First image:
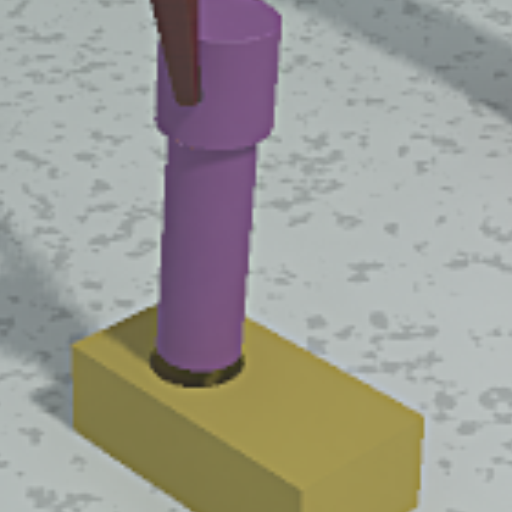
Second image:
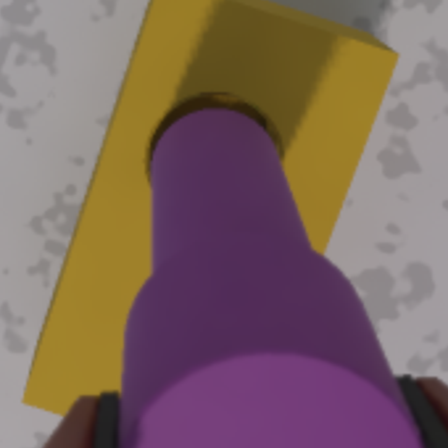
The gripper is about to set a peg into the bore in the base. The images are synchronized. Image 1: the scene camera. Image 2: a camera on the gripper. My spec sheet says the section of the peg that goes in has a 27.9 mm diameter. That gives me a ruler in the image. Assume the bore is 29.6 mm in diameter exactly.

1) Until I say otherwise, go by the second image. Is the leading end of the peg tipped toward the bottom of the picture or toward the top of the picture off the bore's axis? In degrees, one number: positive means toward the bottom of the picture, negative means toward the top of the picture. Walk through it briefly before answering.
Leading end at (214,170)
50 mm back along its center line: (231,260)
If it were straight, that would be at (230,244)
The difference has a component of 16.5 px toward the bottom of the picture
At about 5.47 px/mm, that's 16.5 / 5.47 = 3.0 mm
Its back end leans asin(3.0 / 50) = 3° that way, so its leading end points toward the top of the picture
=> -3

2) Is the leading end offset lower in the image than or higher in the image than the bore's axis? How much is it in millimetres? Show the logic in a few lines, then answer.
Leading end at (214,170), bore at (214,160)
Gap along the axis ≈ 5.9 mm
Pushed straight in, it lands at (213,163)
Its miss has a component of 3.0 px toward the bottom of the picture
Scale that way ≈ 4.32 px/mm
Offset = 3.0 / 4.32 = 0.7 mm
=> lower, 0.7 mm
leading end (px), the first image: (198,346)
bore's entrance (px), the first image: (197,360)
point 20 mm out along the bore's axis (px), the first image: (197,308)
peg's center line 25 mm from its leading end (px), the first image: (203,280)
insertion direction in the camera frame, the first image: [0.00, 0.89, 0.45]
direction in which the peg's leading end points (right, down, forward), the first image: [-0.05, 0.88, 0.47]
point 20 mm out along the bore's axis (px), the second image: (219,184)
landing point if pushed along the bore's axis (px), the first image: (198,361)
